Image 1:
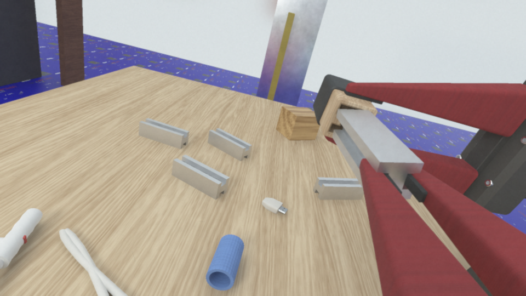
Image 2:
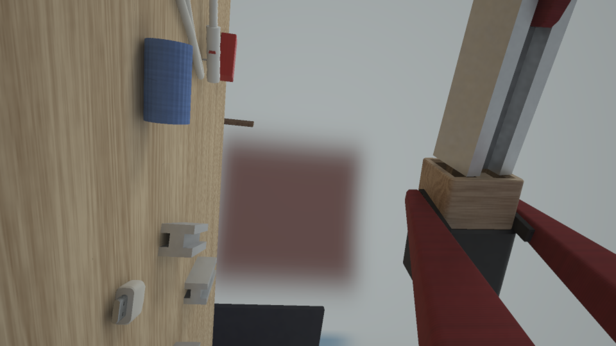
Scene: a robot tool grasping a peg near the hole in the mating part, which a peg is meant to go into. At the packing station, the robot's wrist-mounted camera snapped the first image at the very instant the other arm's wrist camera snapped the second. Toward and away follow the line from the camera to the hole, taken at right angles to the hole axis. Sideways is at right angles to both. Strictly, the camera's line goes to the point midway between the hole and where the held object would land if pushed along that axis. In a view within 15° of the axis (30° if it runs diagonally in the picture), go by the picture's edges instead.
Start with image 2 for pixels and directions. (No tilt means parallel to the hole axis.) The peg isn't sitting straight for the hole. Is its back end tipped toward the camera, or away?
Toward

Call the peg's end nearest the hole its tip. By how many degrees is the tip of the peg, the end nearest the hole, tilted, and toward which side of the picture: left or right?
5° to the left

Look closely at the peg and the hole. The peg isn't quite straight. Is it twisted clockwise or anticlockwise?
anticlockwise
